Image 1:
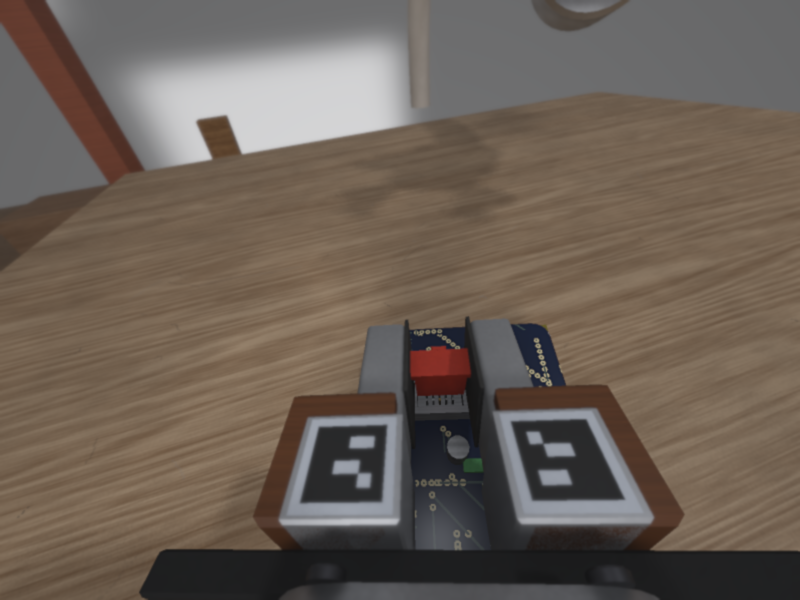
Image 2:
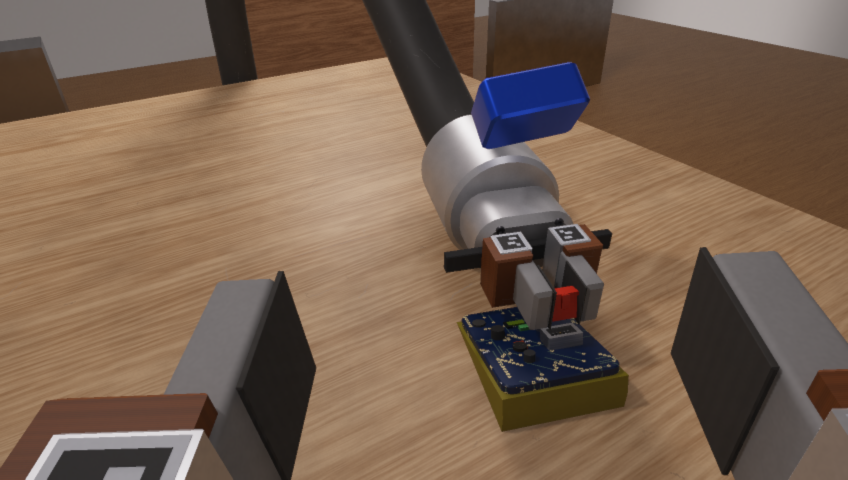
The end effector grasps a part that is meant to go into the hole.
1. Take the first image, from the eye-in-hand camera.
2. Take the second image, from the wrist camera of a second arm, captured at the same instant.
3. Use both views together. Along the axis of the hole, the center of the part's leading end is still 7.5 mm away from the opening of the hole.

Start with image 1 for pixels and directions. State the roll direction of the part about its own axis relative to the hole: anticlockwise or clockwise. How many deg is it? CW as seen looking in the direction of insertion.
0°
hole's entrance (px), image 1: (439, 394)
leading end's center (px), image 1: (439, 384)
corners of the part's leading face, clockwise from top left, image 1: (416, 374), (461, 373), (463, 394), (417, 396)
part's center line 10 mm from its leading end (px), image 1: (439, 369)
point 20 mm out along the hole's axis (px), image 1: (439, 365)
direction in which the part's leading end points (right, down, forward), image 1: [0.10, 0.59, 0.80]
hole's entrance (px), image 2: (561, 330)
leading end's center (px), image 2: (561, 317)
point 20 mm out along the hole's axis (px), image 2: (561, 294)
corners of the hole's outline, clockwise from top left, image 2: (545, 329), (570, 325), (577, 331), (551, 336)
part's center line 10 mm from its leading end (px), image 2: (561, 298)
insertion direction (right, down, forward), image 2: [0.07, 0.94, 0.33]
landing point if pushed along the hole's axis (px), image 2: (561, 330)
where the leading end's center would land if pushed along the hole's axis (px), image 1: (439, 394)
